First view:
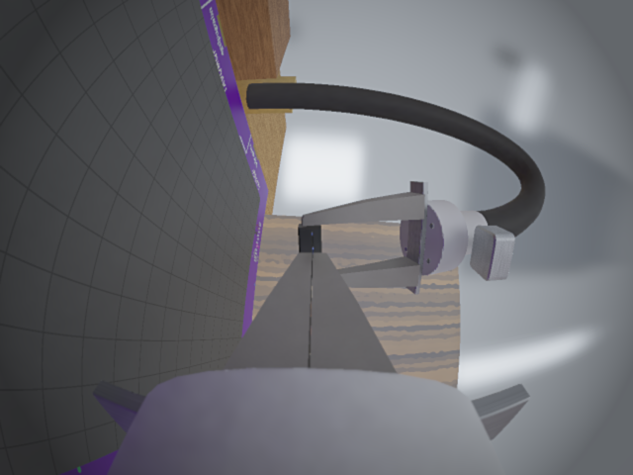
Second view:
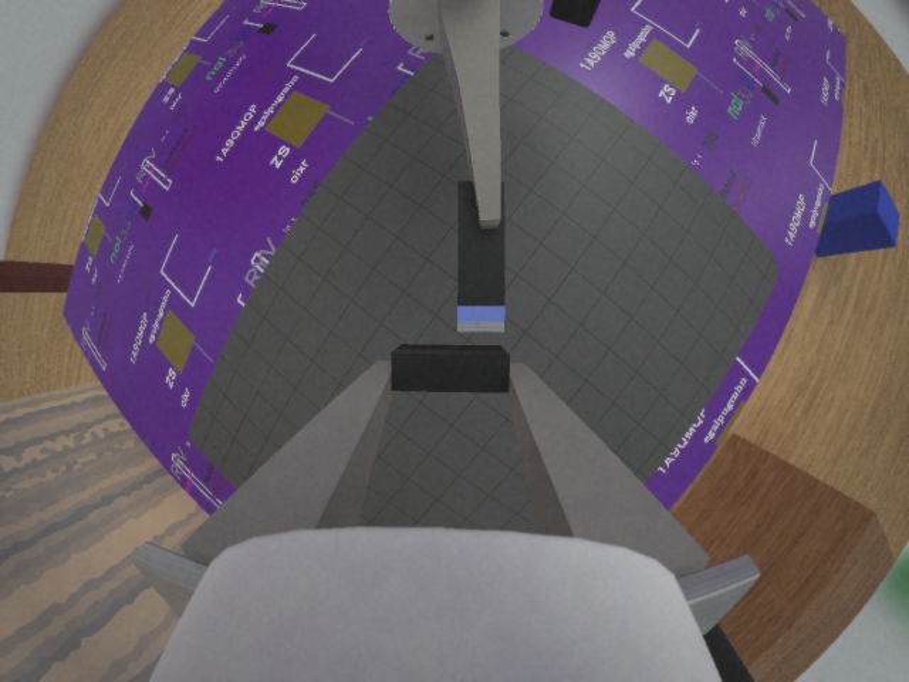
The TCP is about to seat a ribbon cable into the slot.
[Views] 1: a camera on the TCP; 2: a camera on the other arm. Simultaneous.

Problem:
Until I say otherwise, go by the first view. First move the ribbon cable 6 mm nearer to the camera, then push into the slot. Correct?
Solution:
Not yet. That move goes the wrong way. Shift the ribbon cable 6 mm further from the camera. Then push it straight in.
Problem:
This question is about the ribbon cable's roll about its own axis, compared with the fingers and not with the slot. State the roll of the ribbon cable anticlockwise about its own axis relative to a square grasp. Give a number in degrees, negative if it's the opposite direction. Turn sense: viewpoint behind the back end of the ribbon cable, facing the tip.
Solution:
1
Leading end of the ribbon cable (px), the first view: [312, 243]
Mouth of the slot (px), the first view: [312, 248]
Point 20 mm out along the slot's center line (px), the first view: [312, 256]
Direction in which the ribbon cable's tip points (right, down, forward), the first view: [-0.02, -0.27, 0.96]
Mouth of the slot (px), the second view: [465, 347]
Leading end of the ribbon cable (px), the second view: [480, 331]
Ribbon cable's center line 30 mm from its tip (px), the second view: [481, 254]
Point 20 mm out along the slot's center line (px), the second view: [466, 296]
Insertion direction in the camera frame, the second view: [-0.01, 0.99, 0.11]
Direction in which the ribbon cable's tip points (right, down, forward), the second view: [0.00, 0.99, 0.12]
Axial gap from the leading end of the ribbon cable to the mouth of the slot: 6 mm
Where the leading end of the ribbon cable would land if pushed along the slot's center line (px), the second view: [480, 348]
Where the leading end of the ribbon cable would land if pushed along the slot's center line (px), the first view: [312, 240]
